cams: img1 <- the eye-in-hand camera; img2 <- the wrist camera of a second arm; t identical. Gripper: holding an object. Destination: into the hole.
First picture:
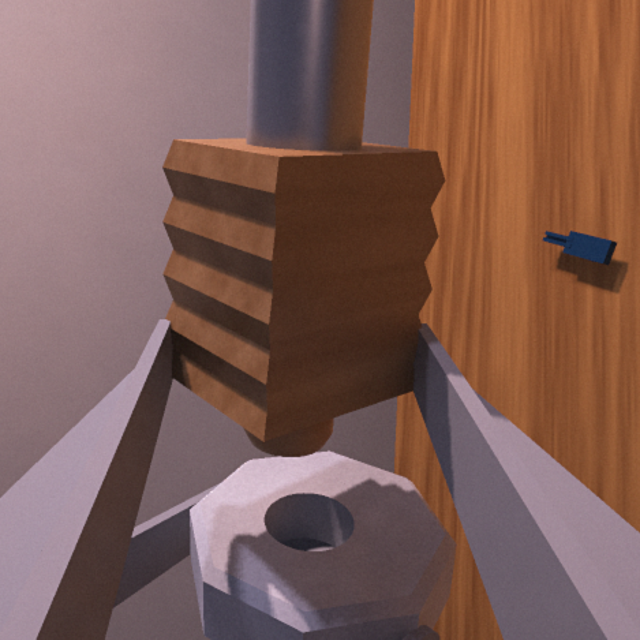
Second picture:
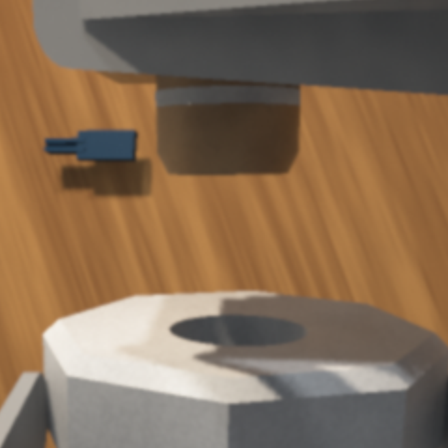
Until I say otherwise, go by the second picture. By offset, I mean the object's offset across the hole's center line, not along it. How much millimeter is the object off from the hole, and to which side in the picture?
1.8 mm to the left
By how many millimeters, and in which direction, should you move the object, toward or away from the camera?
5.4 mm away from the camera
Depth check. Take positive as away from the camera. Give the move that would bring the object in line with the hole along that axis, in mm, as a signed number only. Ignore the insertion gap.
+5.4
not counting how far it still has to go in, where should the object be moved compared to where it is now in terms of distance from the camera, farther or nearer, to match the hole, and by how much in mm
farther, 5.4 mm
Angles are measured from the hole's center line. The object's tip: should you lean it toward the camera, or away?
away
